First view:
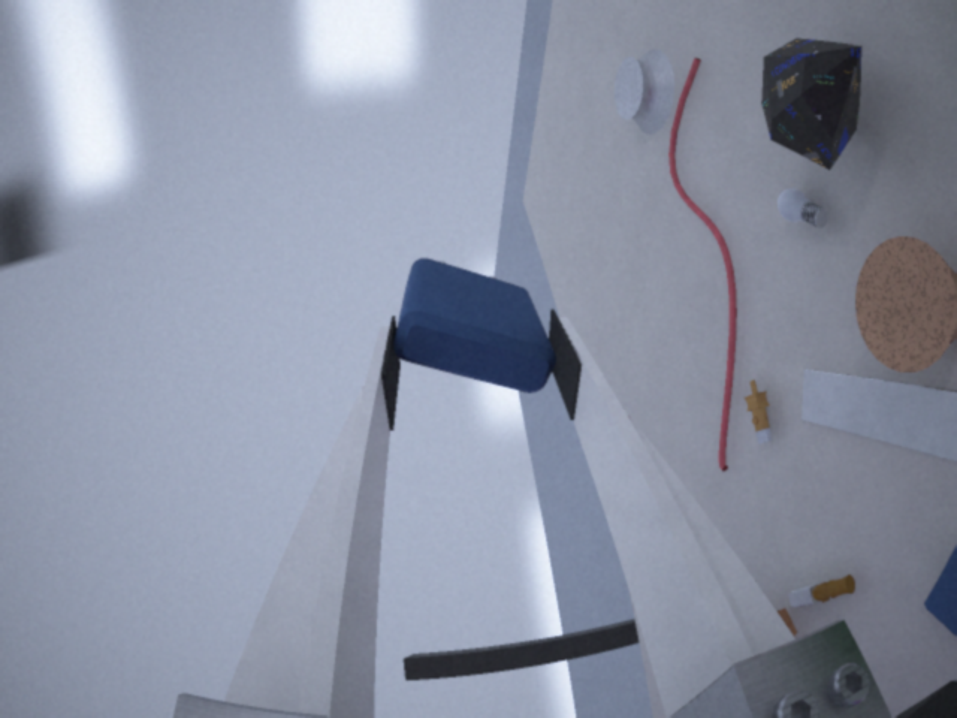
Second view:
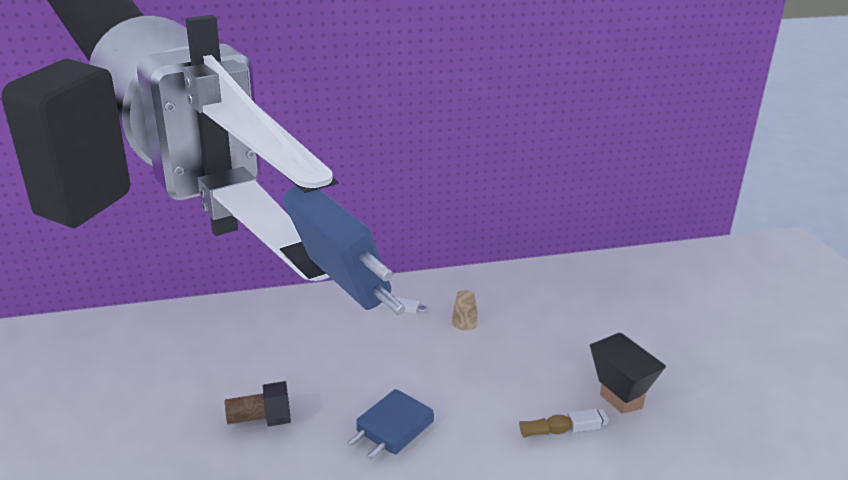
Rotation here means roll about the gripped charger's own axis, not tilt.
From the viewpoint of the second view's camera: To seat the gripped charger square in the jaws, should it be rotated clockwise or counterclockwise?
Clockwise
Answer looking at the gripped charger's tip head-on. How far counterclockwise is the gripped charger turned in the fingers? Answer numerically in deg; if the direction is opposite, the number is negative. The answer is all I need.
20
